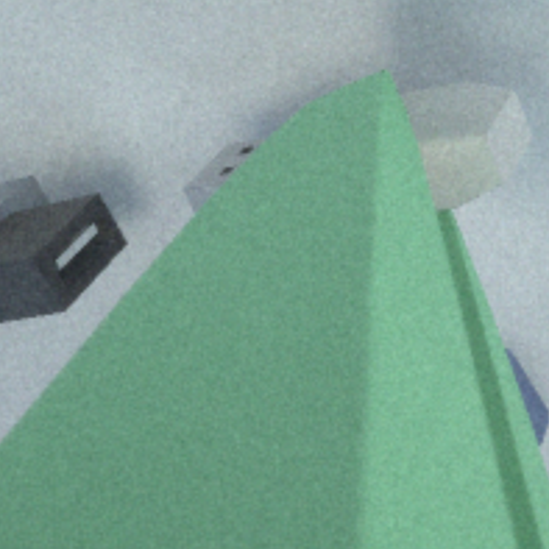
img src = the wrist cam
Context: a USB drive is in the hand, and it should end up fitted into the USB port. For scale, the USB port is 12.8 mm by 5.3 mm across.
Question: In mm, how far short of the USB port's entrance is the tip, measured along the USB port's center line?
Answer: 23.6 mm
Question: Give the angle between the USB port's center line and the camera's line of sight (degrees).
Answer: 45.9 deg
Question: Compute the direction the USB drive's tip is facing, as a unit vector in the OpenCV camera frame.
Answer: [-0.85, 0.14, 0.50]
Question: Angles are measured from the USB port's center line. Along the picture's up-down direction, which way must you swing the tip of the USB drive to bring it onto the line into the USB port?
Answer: Downward
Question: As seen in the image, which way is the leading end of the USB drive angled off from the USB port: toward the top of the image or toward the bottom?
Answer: top
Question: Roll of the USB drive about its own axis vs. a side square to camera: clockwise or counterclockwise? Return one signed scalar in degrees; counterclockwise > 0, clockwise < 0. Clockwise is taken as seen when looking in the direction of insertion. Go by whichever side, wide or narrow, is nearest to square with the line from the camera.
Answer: 26.8
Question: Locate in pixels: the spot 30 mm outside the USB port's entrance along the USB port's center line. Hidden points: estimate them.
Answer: [250, 216]
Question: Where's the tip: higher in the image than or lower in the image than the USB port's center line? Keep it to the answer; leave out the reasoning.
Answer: higher
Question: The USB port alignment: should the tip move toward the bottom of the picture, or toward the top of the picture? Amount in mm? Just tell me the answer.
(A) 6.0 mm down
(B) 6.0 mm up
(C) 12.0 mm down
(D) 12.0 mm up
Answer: A
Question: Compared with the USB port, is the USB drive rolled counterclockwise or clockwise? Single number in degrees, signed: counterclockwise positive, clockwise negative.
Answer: 0.0
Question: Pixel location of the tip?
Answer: [210, 179]
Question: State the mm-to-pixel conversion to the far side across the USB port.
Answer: 5.0
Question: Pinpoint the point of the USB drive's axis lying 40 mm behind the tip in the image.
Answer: [468, 142]
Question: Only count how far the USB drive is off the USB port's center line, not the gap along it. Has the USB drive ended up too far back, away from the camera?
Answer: Yes
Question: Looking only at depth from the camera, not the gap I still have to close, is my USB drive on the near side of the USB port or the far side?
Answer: It's on the far side.
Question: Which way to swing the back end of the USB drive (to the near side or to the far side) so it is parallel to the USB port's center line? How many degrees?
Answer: far side, 2.6 deg
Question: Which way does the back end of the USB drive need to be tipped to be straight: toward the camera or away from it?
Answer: The back end needs to be tipped away from the camera.
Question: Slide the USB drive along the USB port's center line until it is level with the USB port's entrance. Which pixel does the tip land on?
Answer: [84, 208]
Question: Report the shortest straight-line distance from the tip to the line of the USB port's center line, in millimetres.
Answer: 6.2 mm
